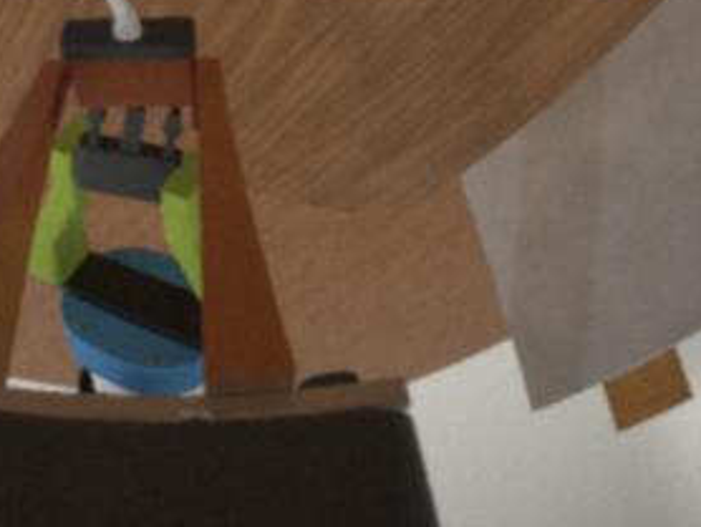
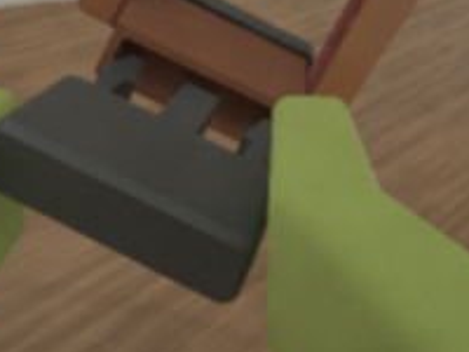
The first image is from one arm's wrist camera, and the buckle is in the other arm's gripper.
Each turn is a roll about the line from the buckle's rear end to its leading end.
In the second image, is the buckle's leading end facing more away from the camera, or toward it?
Away

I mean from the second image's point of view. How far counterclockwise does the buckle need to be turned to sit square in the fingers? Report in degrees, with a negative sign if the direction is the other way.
22.4

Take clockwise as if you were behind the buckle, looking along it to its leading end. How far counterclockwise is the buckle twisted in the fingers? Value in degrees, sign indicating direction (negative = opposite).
-22.4

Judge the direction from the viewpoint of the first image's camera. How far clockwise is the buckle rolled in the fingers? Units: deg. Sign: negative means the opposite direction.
-22.4

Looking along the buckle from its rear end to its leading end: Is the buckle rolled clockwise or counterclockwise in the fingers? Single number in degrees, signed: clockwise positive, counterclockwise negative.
22.4
